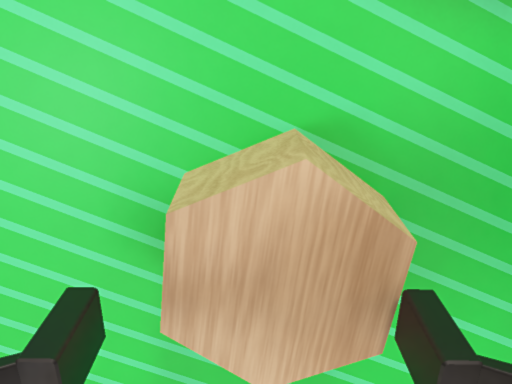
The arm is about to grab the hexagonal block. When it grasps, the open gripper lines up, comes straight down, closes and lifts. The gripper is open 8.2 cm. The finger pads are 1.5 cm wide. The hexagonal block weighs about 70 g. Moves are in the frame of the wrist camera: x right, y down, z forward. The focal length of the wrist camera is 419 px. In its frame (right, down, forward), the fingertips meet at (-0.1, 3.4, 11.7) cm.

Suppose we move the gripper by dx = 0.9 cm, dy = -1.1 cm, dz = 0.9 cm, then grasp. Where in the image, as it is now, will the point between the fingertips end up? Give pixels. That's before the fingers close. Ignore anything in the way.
(280, 268)

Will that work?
Yes

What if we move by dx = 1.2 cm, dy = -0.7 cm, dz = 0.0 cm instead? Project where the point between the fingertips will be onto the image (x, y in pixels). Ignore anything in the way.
(293, 289)

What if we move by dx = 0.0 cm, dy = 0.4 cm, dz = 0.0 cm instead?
(250, 327)

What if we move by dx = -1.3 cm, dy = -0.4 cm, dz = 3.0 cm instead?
(215, 278)
